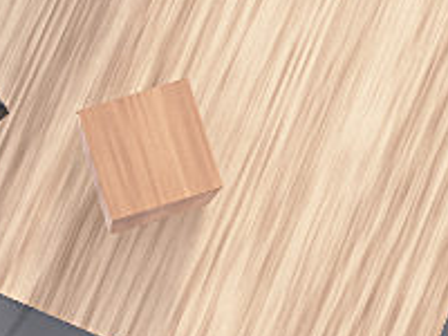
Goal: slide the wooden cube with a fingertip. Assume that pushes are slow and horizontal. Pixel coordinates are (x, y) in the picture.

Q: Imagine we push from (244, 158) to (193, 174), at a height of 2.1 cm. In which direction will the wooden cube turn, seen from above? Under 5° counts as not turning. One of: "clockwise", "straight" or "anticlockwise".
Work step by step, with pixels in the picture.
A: In the picture, it goes mostly left.
The center of mass is at (146, 160).
The push's line passes below the center of mass.
Pushing left, below the center of mass, turns it clockwise.
Answer: clockwise
